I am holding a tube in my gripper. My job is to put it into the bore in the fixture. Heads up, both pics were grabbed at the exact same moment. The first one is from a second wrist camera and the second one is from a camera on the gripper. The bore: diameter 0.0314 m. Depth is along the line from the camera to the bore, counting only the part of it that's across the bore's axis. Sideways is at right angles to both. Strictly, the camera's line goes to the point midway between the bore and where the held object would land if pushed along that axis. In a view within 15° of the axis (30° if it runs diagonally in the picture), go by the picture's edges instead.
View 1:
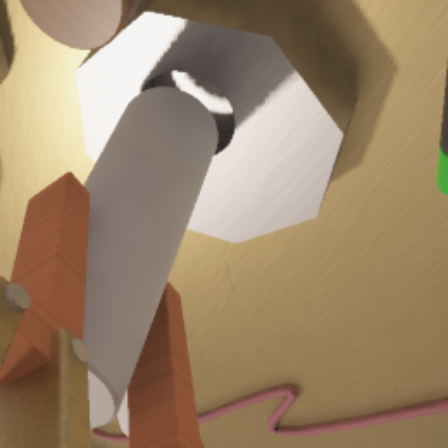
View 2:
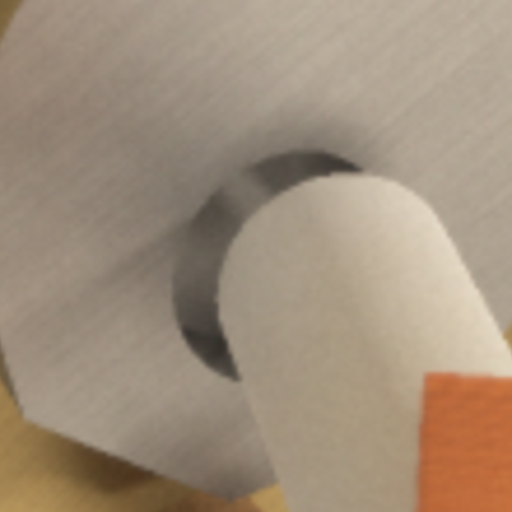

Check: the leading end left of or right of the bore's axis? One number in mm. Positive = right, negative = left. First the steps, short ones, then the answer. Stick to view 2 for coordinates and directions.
Leading end at [336, 289], bore at [287, 274]
Gap along the axis ≈ 5.8 mm
Pushed straight in, it lands at [317, 268]
Its miss has a component of 26.0 px right
Scale that way ≈ 7.95 px/mm
Offset = 26.0 / 7.95 = 3.3 mm
So: +3.3
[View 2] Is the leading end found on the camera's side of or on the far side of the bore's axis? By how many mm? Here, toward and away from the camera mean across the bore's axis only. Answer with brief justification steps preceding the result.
View 2: leading end at [336, 289], bore at [287, 274]
View 1: leading end at [168, 134], bore at [185, 117]
Let g be the gap along the axis, d the offset away from view 2's camera, and s the offset to the right in view 2
s ≈ 3.3 mm
In view 2 it looks 5.4 mm out along the axis: 0.6 g + 0.8 d - 0.01 s = 5.4
In view 1 it looks -2.2 mm across the axis (right is positive): -0.99 d + 0.11 s = -2.2
Solving: g = 5.6 mm, d = 2.6 mm
So: Far side, 2.6 mm
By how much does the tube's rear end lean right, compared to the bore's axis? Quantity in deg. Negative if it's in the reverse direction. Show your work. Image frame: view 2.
Leading end at [336, 289]
30 mm back along its center line: [401, 434]
If it were straight, that would be at [449, 414]
The difference has a component of 49.1 px left
At about 8.82 px/mm, that's 49.1 / 8.82 = 5.6 mm
Its rear end leans asin(5.6 / 30) = 11° that way, so its leading end points right
So: -11
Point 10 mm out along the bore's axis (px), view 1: [173, 140]
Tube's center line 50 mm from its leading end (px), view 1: [119, 242]
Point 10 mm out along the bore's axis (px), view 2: [321, 312]
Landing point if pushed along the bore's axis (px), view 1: [175, 121]
